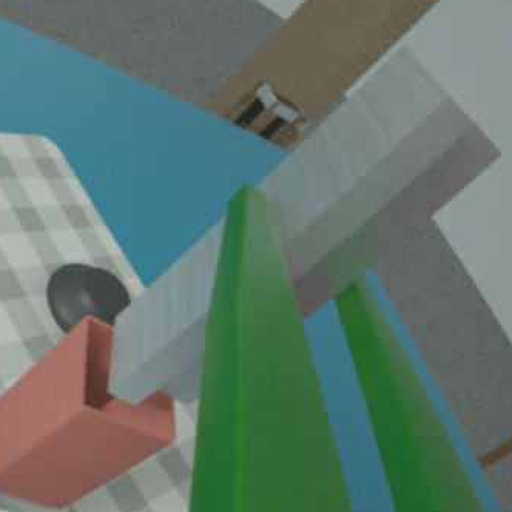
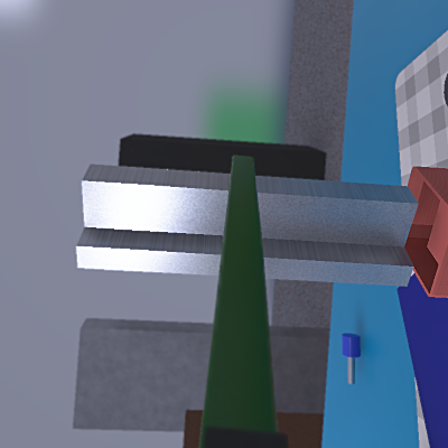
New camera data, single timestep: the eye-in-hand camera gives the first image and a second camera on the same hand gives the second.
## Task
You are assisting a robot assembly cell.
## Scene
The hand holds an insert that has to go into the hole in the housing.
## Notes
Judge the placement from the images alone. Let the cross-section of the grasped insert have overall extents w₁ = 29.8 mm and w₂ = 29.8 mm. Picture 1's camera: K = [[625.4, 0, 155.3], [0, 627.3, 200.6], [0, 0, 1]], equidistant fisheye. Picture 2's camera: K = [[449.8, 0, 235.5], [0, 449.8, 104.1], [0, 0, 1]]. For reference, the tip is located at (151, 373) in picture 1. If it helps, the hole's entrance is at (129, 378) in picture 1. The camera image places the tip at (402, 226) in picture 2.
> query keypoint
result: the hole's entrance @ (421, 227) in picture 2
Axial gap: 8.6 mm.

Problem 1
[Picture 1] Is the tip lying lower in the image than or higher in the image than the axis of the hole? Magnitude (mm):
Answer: lower, 2.9 mm
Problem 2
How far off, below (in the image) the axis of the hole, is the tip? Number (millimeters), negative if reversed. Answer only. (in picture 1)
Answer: 2.9
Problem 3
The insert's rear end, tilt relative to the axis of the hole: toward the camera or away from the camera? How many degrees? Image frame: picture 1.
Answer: away, 1°
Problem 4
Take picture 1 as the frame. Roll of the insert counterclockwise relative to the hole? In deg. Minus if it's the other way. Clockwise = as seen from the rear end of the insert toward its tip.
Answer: -5
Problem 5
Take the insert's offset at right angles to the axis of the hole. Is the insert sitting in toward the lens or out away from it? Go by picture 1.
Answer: in
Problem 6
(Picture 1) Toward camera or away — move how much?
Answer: 0.8 mm away from the camera.
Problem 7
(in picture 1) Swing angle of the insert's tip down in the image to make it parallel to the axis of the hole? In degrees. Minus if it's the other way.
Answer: 0
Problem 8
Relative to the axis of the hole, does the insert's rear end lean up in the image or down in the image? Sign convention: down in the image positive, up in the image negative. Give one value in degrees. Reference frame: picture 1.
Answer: 0
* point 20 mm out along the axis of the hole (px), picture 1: (169, 346)
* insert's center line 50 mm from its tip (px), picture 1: (266, 280)
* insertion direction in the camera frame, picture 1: [-0.62, 0.63, 0.47]
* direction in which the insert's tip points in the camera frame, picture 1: [-0.62, 0.64, 0.46]
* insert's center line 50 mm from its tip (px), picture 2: (272, 218)
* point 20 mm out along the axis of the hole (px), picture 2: (370, 224)
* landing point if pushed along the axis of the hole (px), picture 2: (424, 227)
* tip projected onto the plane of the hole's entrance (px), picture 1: (134, 386)
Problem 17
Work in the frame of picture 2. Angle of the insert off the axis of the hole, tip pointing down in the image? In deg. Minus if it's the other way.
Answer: 0
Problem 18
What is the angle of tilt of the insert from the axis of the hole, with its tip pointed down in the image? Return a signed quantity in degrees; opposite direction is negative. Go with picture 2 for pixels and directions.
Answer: 0
